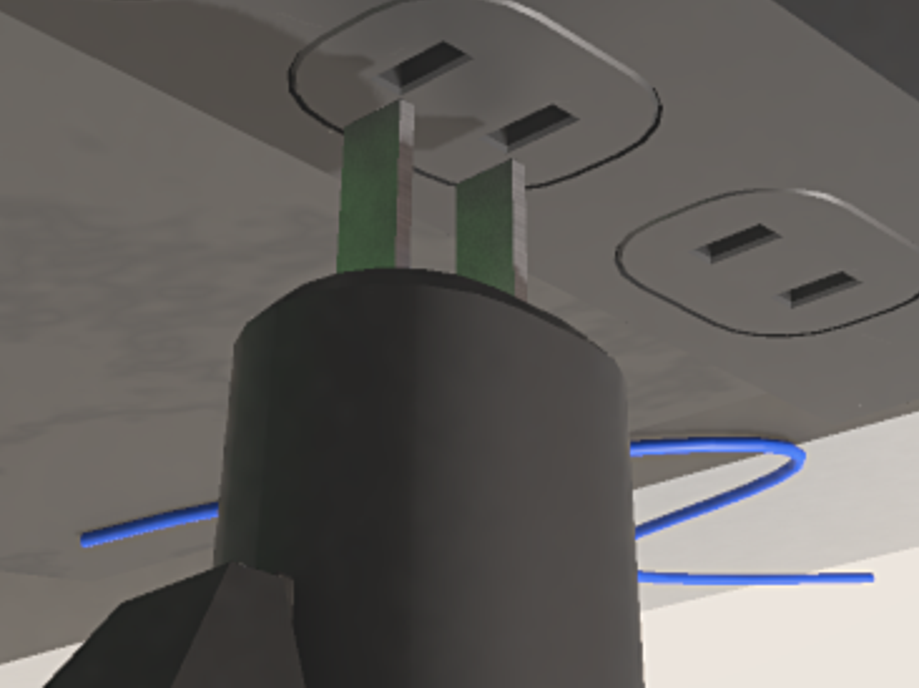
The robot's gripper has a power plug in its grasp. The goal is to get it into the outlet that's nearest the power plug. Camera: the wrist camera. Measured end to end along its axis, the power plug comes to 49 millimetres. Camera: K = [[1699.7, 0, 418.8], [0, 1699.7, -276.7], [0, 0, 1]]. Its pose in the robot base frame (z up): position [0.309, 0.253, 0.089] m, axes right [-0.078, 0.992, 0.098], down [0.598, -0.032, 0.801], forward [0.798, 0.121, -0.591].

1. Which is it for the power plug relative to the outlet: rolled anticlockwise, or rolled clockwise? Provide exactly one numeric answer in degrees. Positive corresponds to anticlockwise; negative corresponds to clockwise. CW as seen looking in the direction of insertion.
0
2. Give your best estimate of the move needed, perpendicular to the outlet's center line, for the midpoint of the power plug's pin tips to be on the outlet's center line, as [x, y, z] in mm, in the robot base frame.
[-1.3, 3.1, 0.3]
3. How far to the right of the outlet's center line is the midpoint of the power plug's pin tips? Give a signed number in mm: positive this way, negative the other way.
-3.3
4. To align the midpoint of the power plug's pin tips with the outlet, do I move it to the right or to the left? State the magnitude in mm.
Right, 3.3 mm
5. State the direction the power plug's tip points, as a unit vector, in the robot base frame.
[0.11, 0.13, -0.99]
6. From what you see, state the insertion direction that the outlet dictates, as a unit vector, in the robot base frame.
[0.11, 0.13, -0.99]
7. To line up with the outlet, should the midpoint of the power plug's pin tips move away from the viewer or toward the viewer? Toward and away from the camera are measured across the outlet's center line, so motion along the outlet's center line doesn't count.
Toward
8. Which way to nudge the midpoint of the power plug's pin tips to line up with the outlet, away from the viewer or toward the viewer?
Toward
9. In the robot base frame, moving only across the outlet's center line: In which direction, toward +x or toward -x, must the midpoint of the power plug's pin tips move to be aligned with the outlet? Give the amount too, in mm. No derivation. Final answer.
-x, 1.3 mm
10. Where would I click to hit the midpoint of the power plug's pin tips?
(435, 142)
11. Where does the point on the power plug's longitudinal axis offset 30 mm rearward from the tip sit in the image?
(429, 536)
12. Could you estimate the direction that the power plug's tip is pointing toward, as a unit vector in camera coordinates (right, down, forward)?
[0.02, -0.73, 0.69]
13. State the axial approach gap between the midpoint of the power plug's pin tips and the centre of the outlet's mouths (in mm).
3.3 mm
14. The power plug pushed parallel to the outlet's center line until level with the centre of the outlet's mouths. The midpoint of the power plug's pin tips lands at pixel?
(436, 105)
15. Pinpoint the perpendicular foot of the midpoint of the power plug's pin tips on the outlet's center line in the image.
(476, 136)
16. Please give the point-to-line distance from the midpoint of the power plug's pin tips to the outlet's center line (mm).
3.4 mm
